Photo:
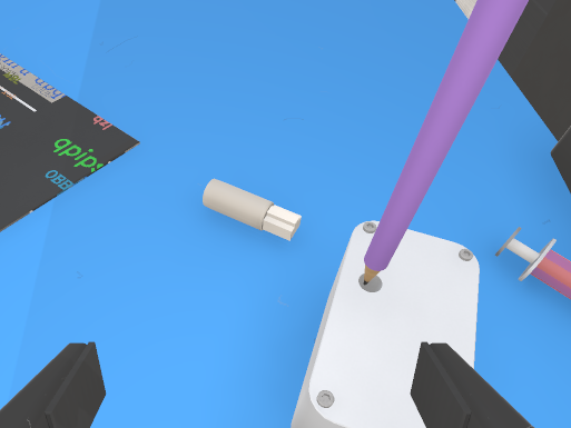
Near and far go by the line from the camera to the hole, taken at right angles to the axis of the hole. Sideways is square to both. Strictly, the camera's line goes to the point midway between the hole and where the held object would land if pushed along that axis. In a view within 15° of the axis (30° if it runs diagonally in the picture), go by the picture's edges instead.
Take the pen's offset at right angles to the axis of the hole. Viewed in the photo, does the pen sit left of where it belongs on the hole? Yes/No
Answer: Yes
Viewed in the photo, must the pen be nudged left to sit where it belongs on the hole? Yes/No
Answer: No
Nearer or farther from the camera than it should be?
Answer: nearer
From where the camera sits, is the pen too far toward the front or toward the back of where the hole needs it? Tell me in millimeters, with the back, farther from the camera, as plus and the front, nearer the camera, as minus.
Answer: -2 mm
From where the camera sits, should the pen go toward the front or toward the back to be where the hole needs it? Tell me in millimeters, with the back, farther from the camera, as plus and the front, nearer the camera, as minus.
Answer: +2 mm
